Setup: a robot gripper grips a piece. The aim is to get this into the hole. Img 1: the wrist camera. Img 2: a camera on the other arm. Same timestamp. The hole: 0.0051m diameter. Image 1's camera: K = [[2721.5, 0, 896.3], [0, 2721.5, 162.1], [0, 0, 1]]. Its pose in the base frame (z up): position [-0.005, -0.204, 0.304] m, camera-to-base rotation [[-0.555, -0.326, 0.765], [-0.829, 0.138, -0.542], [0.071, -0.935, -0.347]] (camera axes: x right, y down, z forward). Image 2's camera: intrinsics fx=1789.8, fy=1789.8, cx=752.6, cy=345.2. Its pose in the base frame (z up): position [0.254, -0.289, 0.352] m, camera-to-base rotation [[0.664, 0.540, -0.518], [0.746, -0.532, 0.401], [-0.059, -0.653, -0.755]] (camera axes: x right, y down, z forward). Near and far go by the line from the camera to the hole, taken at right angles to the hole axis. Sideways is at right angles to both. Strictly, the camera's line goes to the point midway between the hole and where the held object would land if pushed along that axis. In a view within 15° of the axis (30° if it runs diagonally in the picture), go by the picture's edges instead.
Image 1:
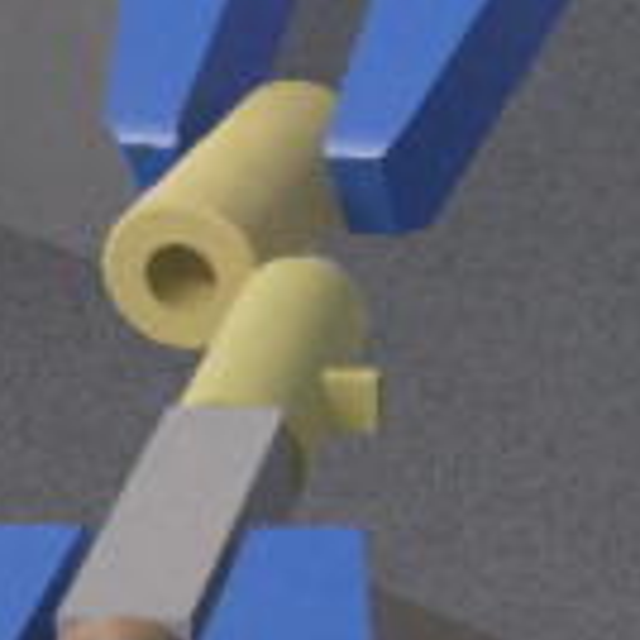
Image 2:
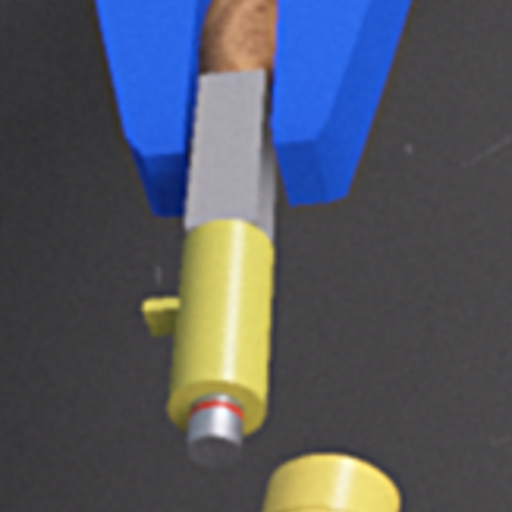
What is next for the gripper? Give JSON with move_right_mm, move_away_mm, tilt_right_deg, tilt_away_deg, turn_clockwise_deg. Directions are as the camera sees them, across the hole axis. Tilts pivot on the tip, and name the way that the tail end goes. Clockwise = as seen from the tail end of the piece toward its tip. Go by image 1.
{"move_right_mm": -7.0, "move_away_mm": 8.2, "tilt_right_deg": -6, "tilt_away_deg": 6, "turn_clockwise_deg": 0}
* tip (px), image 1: (316, 286)
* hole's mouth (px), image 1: (180, 278)
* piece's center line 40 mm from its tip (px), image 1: (166, 602)
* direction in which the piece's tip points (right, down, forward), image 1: [-0.01, -0.36, 0.93]
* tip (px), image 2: (213, 451)
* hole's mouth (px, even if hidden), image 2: (334, 492)
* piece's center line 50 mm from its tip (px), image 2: (240, 82)
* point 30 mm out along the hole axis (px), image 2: (383, 247)
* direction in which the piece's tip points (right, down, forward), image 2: [0.14, 0.73, -0.66]
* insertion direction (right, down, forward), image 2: [0.00, 0.74, -0.68]
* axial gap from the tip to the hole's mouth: 3.3 mm
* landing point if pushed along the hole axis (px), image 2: (206, 481)
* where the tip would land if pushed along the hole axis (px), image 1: (333, 266)
